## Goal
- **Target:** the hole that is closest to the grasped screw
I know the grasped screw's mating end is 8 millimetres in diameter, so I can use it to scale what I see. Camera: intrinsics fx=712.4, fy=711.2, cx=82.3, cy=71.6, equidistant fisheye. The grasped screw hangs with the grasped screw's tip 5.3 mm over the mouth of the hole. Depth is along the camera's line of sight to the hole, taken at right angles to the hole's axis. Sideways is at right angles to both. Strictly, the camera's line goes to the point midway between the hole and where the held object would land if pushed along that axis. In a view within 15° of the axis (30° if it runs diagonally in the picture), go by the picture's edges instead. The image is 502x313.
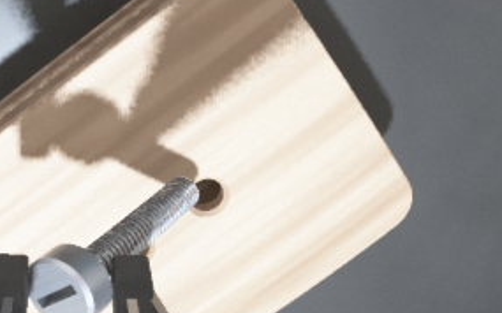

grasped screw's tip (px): (184, 191)
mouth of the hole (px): (207, 197)
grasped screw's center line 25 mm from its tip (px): (129, 237)
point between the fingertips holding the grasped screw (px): (70, 272)
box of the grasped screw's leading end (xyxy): [169, 176, 199, 206]
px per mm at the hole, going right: 4.1
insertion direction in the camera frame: [-0.01, -0.25, 0.97]
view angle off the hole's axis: 26.5°
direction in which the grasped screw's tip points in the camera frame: [0.56, -0.25, 0.79]
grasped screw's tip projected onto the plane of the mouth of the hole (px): (181, 182)
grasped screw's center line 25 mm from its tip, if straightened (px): (202, 240)

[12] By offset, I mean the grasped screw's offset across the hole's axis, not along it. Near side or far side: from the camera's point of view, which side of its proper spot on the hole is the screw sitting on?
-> Near side

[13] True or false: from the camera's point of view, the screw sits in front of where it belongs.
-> True
